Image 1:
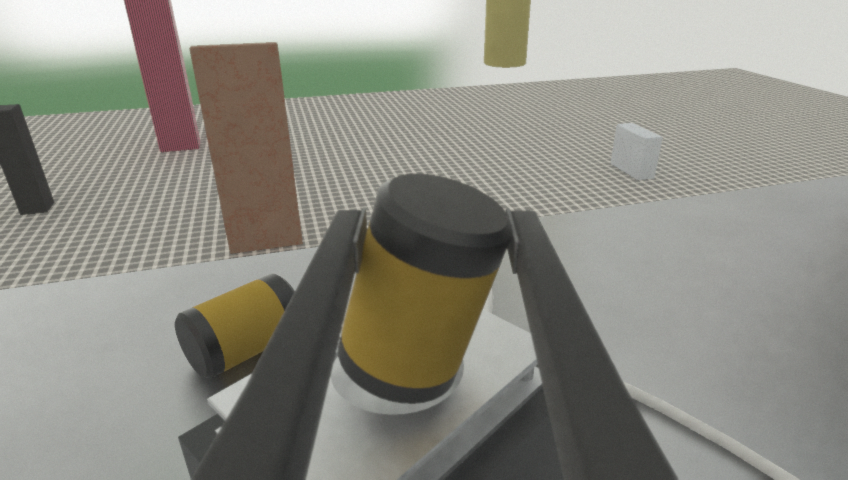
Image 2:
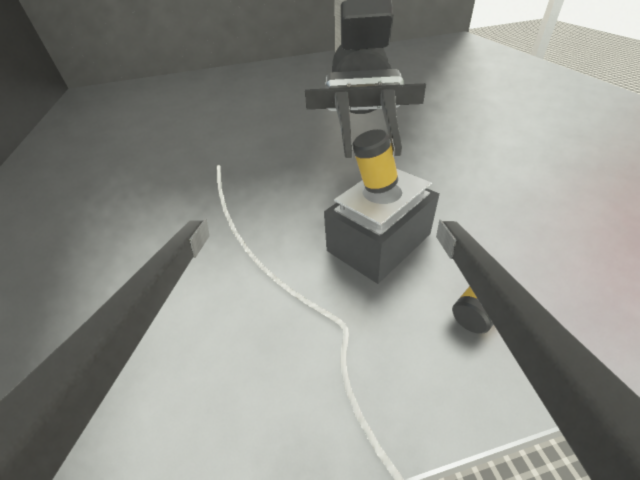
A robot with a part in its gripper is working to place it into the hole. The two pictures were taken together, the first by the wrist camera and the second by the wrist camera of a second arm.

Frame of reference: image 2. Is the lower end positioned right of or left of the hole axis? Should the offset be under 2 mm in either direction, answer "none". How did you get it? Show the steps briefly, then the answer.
Lower end at (381, 184), hole at (382, 192)
Gap along the axis ≈ 5.1 mm
Pushed straight in, it lands at (381, 188)
Its miss has a component of 1.0 px left
Scale that way ≈ 1.08 px/mm
Offset = 1.0 / 1.08 = 0.9 mm
So: none

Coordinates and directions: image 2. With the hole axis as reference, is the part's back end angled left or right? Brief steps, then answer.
Lower end at (381, 184)
30 mm back along its center line: (374, 156)
If it were straight, that would be at (384, 155)
The difference has a component of 9.4 px left
At about 1.16 px/mm, that's 9.4 / 1.16 = 8.1 mm
Its back end leans asin(8.1 / 30) = 16° that way, so its lower end points right
So: Left

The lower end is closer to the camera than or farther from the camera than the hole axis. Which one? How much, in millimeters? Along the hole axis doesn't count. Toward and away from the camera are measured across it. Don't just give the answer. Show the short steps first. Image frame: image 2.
Image 2: lower end at (381, 184), hole at (382, 192)
Image 1: lower end at (395, 363), hole at (397, 364)
Let g be the gap along the axis, d the offset away from image 2's camera, and s the offset to the right in image 2
s ≈ -0.9 mm
In image 2 it looks 7.2 mm out along the axis: 0.82 g + 0.58 d = 7.2
In image 1 it looks 0.3 mm out along the axis: 0.76 g - 0.64 d + 0.15 s = 0.3
Solving: g = 5.0 mm, d = 5.3 mm
So: Farther, 5.3 mm
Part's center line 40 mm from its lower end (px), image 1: (438, 233)
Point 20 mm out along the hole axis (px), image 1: (395, 304)
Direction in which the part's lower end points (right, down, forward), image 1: [-0.27, 0.84, 0.46]
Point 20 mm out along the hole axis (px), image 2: (383, 173)
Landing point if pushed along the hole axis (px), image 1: (396, 378)

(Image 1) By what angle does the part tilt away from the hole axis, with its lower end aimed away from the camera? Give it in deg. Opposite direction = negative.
+2
